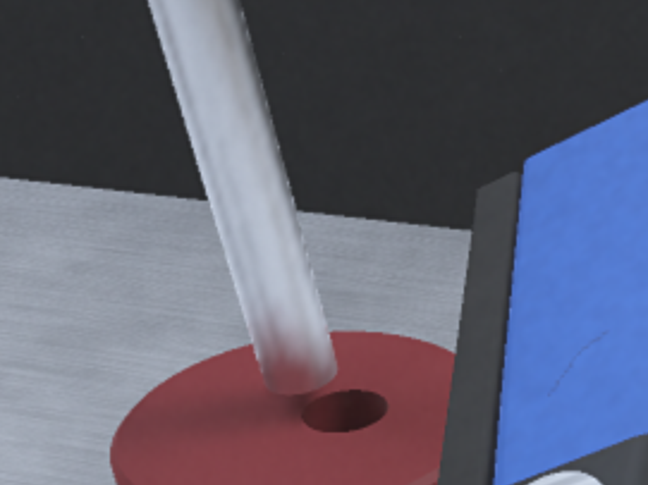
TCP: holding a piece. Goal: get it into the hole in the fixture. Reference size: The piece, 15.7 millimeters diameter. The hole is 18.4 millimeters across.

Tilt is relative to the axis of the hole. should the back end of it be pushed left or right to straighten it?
right
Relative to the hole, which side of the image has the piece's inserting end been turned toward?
Right
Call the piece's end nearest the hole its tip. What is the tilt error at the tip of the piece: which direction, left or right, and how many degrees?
Right, 4°
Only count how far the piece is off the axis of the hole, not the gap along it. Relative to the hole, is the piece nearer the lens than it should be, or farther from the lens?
Farther
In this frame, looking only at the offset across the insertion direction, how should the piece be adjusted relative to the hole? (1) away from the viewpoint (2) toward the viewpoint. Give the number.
2
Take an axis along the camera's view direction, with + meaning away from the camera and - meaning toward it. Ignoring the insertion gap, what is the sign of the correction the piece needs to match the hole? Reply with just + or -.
-
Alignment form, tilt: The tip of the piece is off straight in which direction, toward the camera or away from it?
The tip is off straight by 3° away from the camera.
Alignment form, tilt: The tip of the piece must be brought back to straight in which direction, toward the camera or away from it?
The tip must be brought back 3° toward the camera.
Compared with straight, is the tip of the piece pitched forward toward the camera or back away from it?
The tip is pitched back away from the camera.
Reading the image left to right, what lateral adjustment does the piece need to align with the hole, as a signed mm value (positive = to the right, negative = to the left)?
+7.7 mm
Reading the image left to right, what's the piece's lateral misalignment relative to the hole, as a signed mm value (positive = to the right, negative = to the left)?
-7.7 mm
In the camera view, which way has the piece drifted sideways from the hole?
To the left
